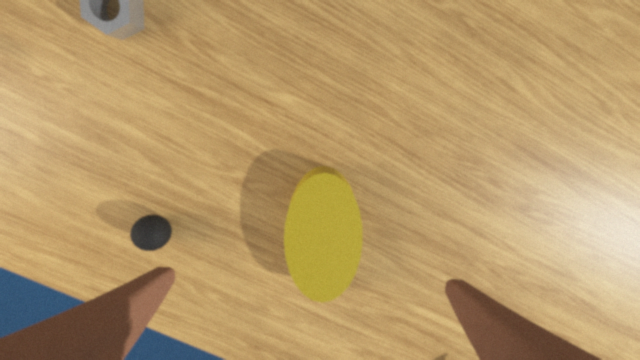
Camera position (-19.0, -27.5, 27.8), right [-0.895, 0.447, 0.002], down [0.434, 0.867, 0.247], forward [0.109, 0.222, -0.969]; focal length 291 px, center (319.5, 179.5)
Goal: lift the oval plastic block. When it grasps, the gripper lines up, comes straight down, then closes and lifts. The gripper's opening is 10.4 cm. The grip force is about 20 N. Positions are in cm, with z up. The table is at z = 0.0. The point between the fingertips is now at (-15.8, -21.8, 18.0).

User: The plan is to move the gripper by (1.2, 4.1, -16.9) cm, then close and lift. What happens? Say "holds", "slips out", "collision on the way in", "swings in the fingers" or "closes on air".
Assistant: holds
